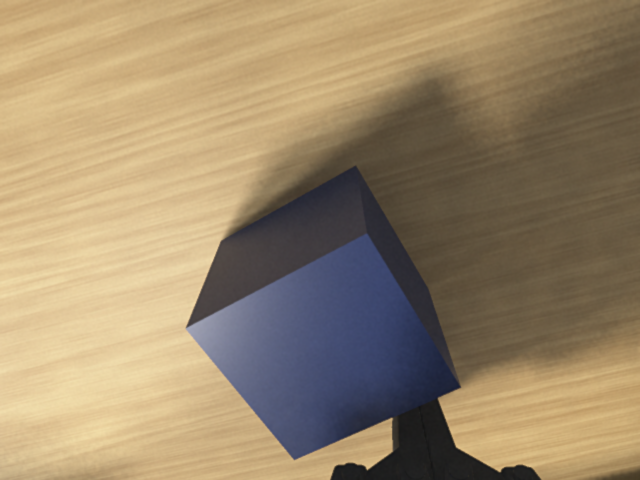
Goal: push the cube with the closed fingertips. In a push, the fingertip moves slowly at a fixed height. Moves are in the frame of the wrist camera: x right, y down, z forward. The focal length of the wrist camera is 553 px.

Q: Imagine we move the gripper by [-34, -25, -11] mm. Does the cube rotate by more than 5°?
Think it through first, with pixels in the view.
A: The push goes from [411, 404] to [297, 329].
In the view, it goes mostly left.
The center of mass is at [326, 305]. Projected to the push's height, it's at [326, 278].
The push's line passes below the center of mass.
Pushing left, below the center of mass, turns it clockwise.
Answer: Yes.
